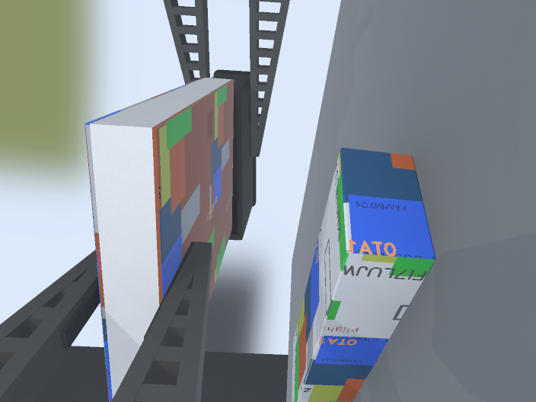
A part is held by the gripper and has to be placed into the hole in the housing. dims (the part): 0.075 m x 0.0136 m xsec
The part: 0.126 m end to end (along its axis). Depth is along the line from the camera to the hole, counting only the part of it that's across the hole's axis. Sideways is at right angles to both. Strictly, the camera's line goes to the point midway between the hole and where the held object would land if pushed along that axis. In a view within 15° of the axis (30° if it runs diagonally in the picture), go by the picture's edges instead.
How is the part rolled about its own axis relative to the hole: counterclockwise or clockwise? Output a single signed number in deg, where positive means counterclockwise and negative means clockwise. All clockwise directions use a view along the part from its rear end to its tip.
-1
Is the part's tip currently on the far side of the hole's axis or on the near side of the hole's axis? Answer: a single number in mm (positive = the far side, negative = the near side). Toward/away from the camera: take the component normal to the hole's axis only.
-9
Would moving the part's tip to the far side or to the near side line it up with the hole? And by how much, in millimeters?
far side, 9 mm
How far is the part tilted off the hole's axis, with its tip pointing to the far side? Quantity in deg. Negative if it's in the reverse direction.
7
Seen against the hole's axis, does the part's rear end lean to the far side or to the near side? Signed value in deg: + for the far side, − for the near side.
-7
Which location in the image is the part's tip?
(218, 157)
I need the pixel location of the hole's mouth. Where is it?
(221, 169)
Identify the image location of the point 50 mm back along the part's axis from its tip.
(198, 188)
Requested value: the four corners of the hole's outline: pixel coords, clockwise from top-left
(203, 95), (234, 97), (237, 235), (210, 234)
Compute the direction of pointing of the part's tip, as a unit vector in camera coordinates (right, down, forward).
[-0.09, -0.31, 0.95]
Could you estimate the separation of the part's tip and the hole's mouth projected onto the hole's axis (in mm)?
8 mm
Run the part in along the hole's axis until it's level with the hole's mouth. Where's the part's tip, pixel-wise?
(221, 152)
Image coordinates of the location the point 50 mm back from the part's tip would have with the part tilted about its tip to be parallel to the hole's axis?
(192, 201)
